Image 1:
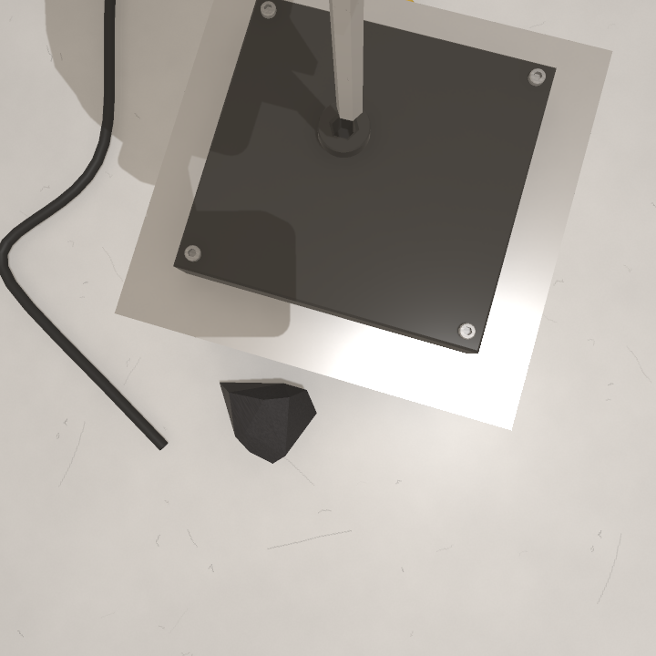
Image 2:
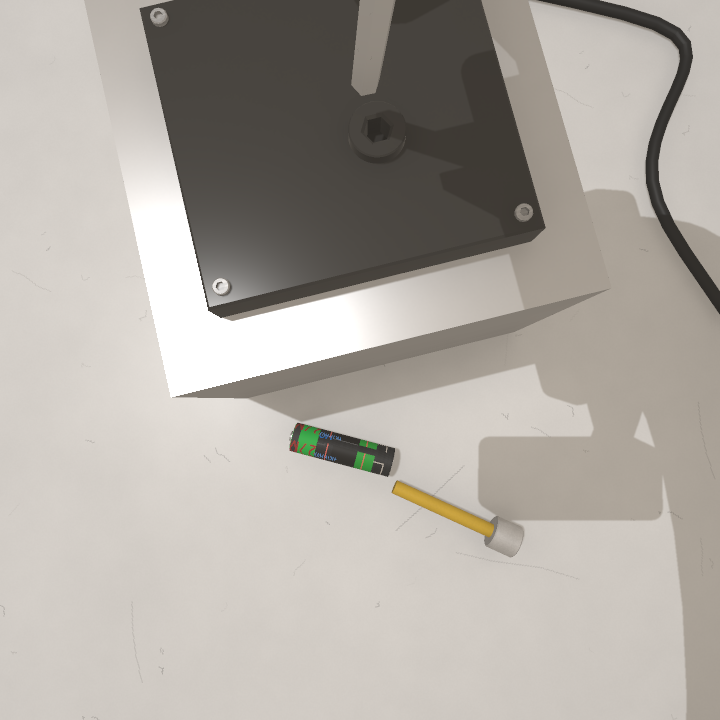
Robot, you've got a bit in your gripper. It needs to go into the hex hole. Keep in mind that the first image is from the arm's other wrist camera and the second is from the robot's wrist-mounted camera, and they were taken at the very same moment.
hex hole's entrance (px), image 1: (344, 125)
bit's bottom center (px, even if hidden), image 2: (365, 82)

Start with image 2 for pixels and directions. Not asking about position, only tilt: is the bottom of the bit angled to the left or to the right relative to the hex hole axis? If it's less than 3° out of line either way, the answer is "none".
left

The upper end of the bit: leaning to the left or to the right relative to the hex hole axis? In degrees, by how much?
right, 5°
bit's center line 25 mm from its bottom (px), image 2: (375, 17)
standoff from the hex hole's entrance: 17 mm
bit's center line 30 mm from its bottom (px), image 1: (346, 21)
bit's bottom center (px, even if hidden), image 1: (349, 110)
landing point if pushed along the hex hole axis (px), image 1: (349, 138)
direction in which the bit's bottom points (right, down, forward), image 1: [0.07, 0.17, 0.98]

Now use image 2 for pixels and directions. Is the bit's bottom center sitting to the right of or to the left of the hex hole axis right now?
left

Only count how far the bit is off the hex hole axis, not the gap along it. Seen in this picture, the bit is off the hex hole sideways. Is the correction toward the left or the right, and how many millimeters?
Toward the right, 4 mm

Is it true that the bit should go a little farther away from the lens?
No
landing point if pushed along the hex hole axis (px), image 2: (365, 118)
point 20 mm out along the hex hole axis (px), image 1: (343, 88)

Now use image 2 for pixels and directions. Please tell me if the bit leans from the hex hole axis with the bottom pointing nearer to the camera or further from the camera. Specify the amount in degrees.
further, 5°
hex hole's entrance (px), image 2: (377, 128)
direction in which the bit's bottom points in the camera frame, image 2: [-0.07, 0.00, 1.00]

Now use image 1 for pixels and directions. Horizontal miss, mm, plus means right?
2 mm

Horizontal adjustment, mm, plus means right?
-2 mm
